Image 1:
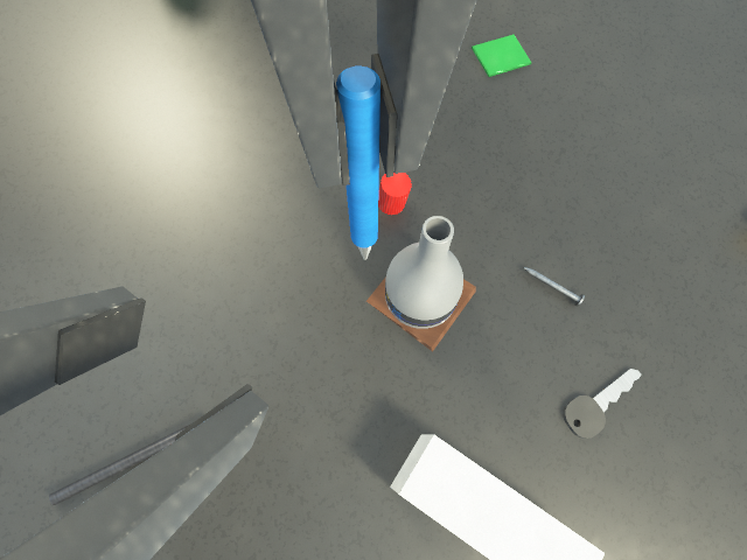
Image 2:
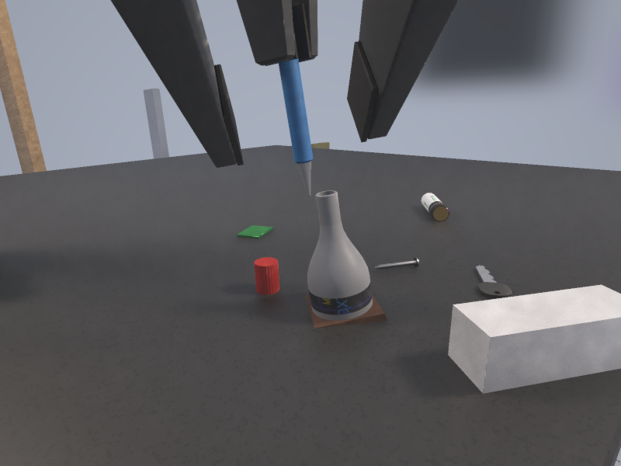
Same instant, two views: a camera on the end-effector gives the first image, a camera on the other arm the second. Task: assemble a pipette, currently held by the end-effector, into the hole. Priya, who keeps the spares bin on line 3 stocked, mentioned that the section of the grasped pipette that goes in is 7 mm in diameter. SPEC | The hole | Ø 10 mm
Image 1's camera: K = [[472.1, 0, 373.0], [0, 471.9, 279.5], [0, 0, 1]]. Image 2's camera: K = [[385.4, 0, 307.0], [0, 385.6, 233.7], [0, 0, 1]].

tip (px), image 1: (365, 258)
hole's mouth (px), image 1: (438, 229)
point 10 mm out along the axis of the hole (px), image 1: (441, 216)
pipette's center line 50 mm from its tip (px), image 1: (362, 181)
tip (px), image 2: (309, 195)
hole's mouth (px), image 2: (326, 193)
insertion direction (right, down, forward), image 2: [0.15, 0.93, 0.33]
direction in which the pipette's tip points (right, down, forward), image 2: [0.15, 0.93, 0.33]
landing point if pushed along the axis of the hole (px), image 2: (311, 210)
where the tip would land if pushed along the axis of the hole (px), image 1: (365, 266)

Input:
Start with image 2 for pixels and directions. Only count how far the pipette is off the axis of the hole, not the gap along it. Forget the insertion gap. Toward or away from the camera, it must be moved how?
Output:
Away from the camera

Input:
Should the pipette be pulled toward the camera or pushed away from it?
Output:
pushed

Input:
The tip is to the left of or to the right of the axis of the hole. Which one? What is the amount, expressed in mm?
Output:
left, 9.3 mm

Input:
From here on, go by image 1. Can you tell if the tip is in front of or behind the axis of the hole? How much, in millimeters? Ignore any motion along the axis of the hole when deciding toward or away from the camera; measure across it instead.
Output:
in front, 20.4 mm
